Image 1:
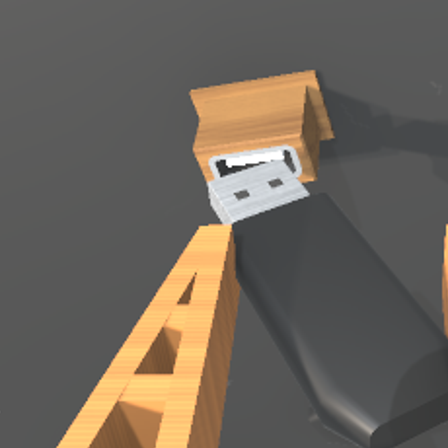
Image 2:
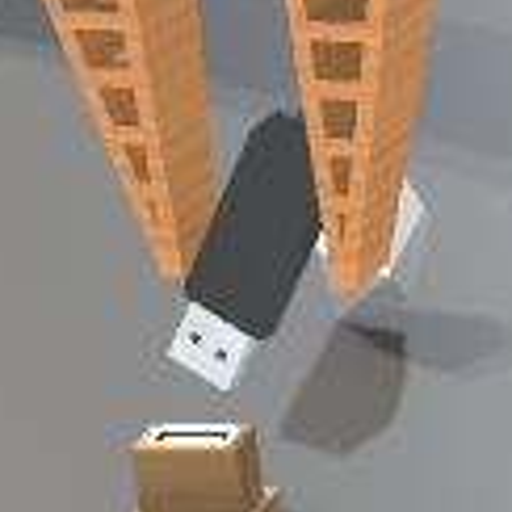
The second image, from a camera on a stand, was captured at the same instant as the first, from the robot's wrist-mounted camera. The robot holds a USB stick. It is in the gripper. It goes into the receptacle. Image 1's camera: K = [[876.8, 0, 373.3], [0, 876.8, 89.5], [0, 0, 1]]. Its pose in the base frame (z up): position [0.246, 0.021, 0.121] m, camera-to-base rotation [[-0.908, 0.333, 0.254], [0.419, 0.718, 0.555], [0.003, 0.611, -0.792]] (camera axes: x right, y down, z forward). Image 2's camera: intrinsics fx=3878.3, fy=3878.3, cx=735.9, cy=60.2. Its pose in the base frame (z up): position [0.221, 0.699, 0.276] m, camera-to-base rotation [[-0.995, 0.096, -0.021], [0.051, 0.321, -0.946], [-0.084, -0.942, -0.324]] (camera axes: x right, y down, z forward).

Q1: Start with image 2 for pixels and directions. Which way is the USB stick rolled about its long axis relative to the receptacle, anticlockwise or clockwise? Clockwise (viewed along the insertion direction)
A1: Clockwise
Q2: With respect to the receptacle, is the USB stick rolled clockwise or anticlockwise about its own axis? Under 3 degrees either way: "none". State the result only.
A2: Clockwise
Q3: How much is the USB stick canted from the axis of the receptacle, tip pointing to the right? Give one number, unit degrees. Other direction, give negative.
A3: -27
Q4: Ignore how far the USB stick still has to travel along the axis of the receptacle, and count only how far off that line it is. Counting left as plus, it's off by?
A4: -3.1 mm
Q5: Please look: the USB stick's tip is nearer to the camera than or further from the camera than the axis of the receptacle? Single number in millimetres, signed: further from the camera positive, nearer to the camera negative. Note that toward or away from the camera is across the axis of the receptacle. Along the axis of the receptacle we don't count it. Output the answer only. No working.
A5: 4.9
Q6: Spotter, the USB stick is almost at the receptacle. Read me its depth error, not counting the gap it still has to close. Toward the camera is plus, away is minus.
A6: -4.9 mm
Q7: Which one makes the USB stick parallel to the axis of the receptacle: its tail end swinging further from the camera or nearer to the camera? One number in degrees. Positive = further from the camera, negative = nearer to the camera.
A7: 11
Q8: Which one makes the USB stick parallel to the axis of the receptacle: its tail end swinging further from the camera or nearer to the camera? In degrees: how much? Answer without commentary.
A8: Further, 11 degrees
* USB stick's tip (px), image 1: (246, 180)
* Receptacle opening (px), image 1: (255, 166)
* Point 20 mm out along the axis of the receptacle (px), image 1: (241, 259)
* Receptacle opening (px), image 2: (192, 436)
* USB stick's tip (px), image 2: (202, 370)
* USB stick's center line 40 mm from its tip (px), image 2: (289, 173)
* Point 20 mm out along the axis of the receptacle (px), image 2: (176, 325)
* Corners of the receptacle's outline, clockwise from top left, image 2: (161, 429), (233, 429), (224, 442), (151, 442)
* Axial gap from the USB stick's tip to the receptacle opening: 9.4 mm
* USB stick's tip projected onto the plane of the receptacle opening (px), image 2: (209, 421)
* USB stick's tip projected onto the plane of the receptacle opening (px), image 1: (252, 139)
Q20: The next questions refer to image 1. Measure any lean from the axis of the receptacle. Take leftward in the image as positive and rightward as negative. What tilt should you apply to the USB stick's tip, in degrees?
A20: -27°
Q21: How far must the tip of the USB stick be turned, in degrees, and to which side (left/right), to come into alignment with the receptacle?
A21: 27 degrees, right
